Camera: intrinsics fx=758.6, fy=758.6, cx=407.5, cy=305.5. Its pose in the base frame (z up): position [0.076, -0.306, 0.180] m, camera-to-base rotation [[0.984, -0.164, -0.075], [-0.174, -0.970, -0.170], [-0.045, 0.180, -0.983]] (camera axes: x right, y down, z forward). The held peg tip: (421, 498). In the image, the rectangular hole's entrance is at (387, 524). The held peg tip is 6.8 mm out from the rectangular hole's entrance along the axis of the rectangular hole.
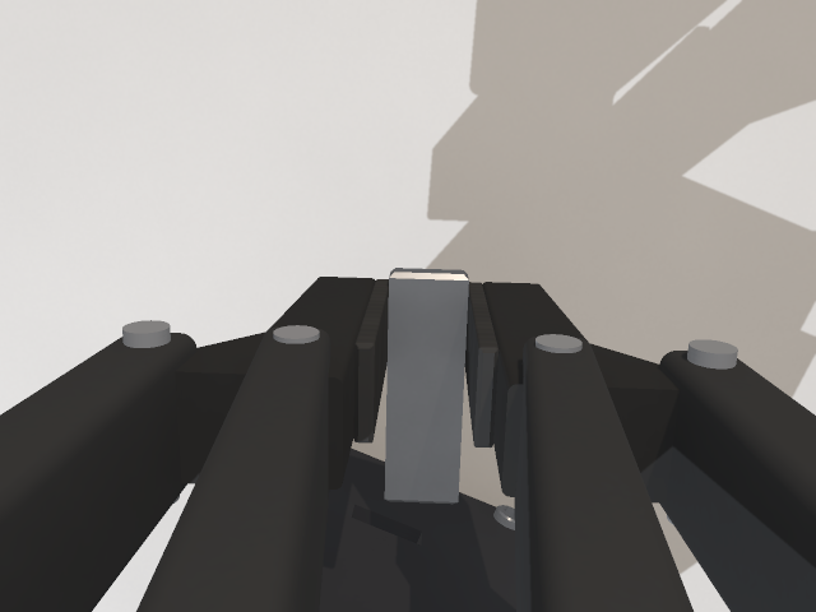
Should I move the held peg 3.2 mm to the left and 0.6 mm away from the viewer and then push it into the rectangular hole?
Not yet. Tilt the held peg's tail end 20° to the right and 8° away from the viewer, pivoting on its tip. Then make that move, and slide it straight in.
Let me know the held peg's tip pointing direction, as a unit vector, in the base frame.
[-0.20, -0.98, -0.08]
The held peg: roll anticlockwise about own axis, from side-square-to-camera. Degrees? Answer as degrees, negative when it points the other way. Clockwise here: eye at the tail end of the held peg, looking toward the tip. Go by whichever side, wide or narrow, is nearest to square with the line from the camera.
0
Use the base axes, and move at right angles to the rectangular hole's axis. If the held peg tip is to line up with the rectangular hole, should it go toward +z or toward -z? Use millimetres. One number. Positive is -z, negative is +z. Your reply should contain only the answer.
+1.0
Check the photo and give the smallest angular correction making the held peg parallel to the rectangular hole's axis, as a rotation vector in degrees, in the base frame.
[-4, 3, -21]
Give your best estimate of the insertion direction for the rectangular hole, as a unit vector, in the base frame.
[-0.54, -0.84, 0.00]
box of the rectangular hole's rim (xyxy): [351, 504, 422, 545]
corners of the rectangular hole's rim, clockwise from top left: (354, 504), (422, 531), (421, 545), (351, 517)
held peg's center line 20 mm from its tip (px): (425, 379)
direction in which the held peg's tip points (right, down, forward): [-0.03, 0.96, 0.26]
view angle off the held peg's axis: 61°
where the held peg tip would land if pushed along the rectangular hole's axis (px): (405, 534)
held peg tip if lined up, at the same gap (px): (403, 488)
